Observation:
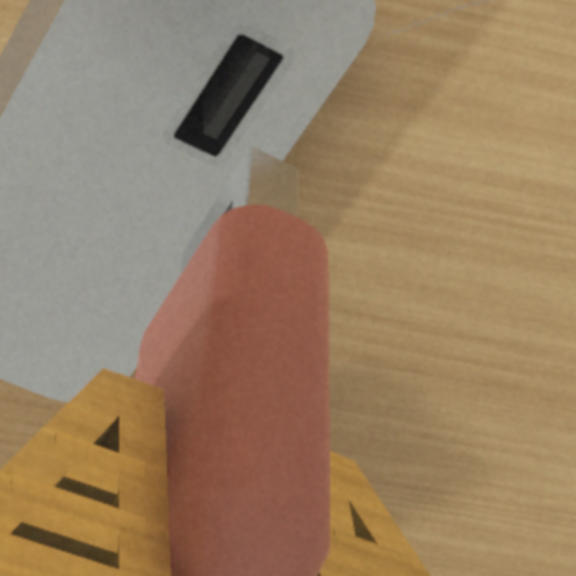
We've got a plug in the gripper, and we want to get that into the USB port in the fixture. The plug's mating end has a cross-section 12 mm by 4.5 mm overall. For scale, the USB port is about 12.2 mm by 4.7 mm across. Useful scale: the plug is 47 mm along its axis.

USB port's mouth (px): [227, 96]
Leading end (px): [239, 211]
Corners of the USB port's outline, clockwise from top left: [239, 31], [285, 55], [216, 157], [171, 136]
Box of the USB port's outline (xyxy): [171, 31, 285, 157]
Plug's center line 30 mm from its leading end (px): [219, 464]
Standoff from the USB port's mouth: 16.6 mm
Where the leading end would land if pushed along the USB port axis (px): [234, 103]
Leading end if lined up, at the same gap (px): [232, 204]
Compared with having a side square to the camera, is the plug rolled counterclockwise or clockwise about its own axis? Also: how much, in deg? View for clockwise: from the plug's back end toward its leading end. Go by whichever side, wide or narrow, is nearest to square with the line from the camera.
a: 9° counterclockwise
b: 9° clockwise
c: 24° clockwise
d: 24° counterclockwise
c
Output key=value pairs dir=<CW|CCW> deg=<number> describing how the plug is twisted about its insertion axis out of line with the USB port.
dir=CCW deg=2
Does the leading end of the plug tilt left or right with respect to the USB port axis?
Right
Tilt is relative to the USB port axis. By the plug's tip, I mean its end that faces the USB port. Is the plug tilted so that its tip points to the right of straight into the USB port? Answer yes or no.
yes
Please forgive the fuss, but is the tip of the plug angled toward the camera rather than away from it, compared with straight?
No
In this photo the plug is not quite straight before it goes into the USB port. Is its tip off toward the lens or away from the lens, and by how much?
Away from the lens, 3°
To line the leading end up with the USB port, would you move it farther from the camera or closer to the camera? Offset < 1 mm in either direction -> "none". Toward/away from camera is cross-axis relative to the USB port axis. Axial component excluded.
none
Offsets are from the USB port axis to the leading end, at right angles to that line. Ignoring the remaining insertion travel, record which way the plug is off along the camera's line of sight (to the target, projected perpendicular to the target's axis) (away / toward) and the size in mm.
Away, 0.7 mm
